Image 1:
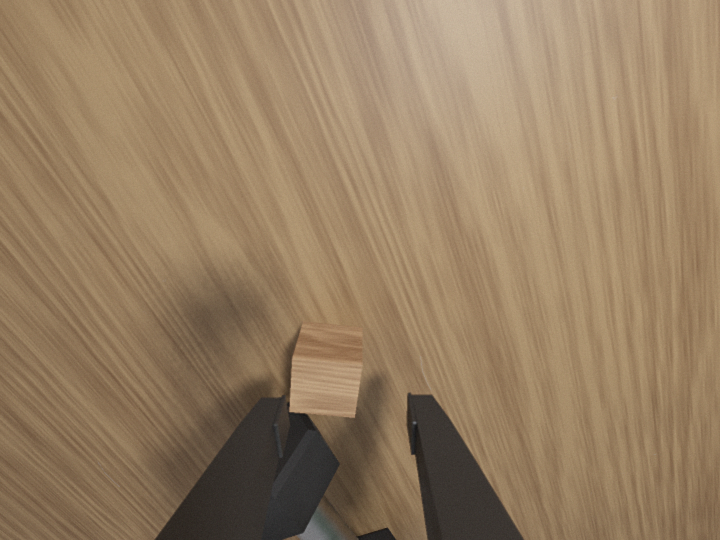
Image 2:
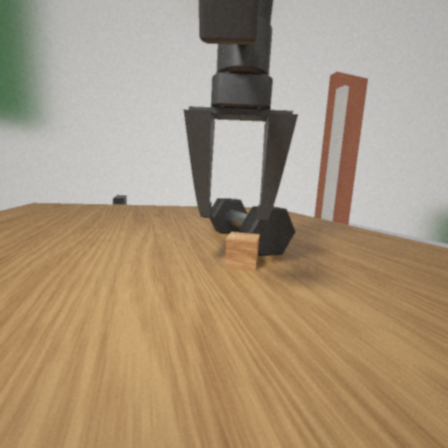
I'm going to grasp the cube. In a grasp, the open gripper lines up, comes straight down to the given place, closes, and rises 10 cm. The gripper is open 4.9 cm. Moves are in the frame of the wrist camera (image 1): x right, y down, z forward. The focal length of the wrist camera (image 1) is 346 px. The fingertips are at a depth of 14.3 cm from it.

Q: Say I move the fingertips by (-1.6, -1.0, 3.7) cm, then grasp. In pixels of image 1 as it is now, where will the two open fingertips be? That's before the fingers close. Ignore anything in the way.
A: (272, 362) and (366, 361)

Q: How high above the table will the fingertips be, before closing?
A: 1.3 cm

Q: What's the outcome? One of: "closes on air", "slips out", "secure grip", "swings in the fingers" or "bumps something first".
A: secure grip
